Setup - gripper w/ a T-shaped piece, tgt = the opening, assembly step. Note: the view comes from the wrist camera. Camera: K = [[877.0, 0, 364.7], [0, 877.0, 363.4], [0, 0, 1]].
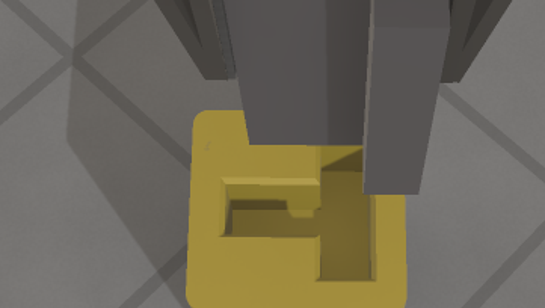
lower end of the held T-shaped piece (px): [333, 119]
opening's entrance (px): [297, 207]
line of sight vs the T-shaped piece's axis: 32°
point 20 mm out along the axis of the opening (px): [293, 159]
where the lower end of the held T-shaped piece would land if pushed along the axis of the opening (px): [333, 192]
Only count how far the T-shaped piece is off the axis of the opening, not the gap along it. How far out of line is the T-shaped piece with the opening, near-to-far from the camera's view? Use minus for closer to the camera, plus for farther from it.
+3 mm
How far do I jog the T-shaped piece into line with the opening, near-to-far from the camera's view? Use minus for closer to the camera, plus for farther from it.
-3 mm
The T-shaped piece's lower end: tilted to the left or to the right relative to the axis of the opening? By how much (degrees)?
0°
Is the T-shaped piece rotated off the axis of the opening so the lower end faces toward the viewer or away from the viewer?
toward
